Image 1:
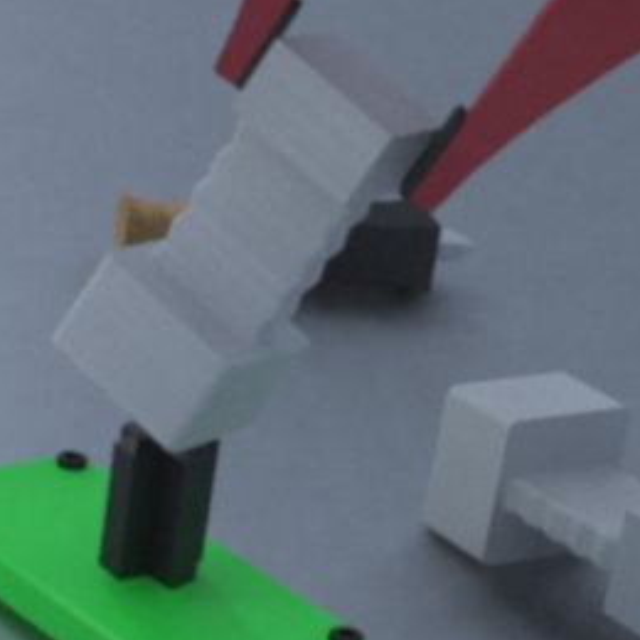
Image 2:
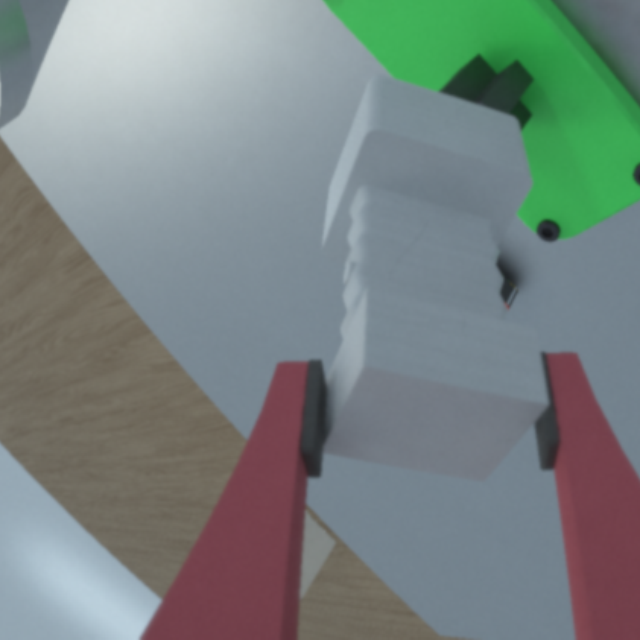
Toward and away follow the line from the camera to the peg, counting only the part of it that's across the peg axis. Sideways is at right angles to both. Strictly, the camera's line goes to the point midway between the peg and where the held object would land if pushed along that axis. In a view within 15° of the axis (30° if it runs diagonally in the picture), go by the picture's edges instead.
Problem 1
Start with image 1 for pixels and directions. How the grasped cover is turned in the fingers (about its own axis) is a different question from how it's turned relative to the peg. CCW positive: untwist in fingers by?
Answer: +22°
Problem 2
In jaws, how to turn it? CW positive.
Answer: -22°
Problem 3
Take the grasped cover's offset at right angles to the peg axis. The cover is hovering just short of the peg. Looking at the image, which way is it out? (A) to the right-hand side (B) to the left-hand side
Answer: B
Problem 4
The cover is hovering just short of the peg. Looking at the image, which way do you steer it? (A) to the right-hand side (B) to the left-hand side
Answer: A
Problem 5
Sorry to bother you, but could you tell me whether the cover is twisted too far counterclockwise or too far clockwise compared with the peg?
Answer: Counterclockwise
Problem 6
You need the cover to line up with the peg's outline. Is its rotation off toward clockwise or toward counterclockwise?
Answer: It's off toward counterclockwise.
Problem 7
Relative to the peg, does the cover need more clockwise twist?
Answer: Yes.
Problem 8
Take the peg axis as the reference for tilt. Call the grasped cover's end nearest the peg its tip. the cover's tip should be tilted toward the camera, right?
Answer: yes
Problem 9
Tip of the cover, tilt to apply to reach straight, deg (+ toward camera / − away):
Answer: 7°
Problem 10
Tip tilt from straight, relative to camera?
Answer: 7° away from the camera.
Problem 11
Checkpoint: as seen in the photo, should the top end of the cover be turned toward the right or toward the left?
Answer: left
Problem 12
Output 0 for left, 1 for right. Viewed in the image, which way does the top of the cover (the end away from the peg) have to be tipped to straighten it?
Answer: 0
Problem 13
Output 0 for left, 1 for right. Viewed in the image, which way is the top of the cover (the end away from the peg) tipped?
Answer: 1
